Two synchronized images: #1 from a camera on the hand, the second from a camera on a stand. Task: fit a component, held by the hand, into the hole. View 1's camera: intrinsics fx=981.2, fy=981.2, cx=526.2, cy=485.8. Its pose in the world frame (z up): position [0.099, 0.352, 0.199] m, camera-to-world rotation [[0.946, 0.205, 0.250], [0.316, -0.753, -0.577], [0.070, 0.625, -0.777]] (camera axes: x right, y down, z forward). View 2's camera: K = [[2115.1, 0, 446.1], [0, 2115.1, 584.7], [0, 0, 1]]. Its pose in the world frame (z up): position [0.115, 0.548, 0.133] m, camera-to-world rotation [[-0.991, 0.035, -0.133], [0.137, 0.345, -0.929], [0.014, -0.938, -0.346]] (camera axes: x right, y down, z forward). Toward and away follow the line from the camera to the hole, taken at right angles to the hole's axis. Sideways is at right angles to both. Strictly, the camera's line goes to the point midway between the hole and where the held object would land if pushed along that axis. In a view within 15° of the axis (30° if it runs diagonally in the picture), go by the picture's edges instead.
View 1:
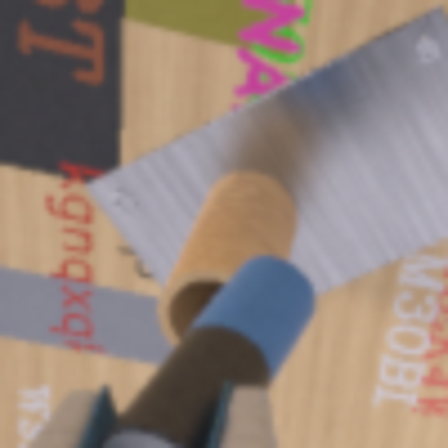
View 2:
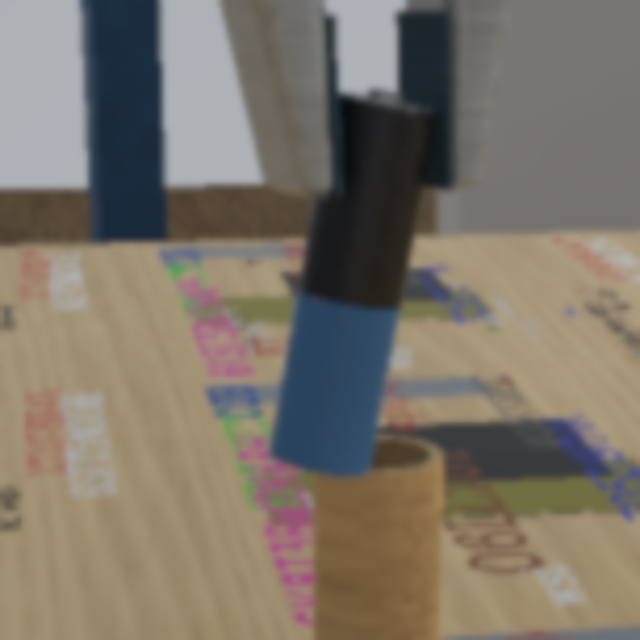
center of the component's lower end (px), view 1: [275, 294]
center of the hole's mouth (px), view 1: [214, 320]
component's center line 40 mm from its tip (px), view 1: [179, 429]
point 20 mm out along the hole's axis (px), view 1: [191, 383]
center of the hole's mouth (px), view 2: [377, 453]
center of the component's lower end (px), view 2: [318, 463]
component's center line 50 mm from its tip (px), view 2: [385, 101]
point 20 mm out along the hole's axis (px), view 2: [378, 316]
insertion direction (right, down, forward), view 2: [-0.01, 0.94, 0.35]
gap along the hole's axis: 1 mm
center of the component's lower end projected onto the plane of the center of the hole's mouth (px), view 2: [318, 473]
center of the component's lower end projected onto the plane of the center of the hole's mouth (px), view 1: [276, 290]
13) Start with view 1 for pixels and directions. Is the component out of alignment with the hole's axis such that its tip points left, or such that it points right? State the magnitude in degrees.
right, 11°
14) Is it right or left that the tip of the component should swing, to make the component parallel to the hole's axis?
left
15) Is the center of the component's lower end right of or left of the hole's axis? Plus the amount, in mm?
right, 8 mm
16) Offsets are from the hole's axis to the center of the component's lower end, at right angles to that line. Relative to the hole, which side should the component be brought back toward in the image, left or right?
Left
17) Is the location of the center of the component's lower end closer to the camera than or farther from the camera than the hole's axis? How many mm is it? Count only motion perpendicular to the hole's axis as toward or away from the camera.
closer, 10 mm
